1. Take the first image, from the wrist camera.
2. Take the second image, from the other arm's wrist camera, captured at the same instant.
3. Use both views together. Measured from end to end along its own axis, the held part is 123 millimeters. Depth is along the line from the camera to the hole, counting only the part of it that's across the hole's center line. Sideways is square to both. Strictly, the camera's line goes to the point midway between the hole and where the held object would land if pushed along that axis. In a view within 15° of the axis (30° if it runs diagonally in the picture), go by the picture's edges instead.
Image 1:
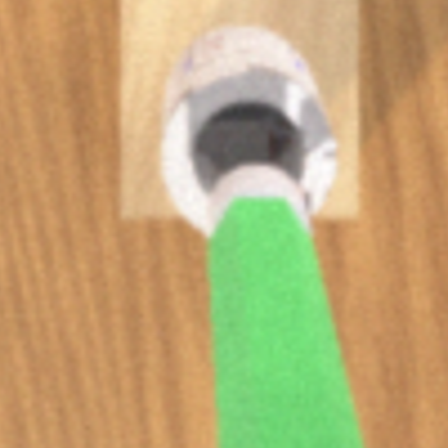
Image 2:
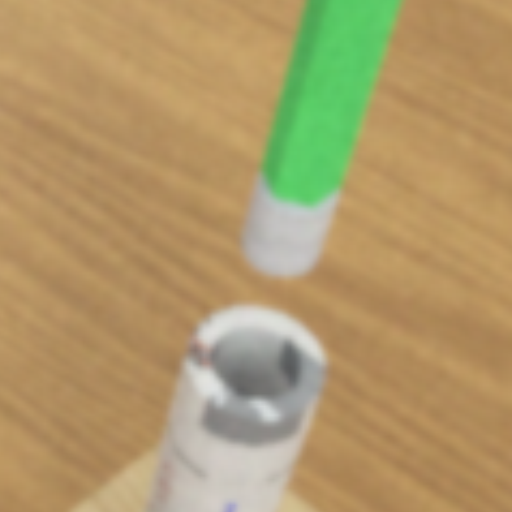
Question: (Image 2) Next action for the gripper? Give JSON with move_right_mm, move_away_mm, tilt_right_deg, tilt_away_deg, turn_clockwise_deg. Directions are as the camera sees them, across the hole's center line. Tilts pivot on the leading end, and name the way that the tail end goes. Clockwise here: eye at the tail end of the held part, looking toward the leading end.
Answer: {"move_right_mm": 1.3, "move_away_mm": -0.7, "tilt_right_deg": 0, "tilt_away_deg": 0, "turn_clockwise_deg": 0}
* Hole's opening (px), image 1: (249, 158)
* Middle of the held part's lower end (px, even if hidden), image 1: (255, 212)
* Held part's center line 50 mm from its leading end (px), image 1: (277, 355)
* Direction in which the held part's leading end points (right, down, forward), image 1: [0.00, -0.10, 1.00]
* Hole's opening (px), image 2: (255, 362)
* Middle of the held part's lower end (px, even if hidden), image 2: (278, 251)
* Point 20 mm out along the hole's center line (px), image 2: (289, 256)
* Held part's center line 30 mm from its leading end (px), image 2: (335, 59)
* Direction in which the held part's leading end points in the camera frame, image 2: [0.01, 0.59, 0.81]
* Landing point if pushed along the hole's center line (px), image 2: (246, 354)
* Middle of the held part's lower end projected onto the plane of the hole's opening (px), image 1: (249, 173)
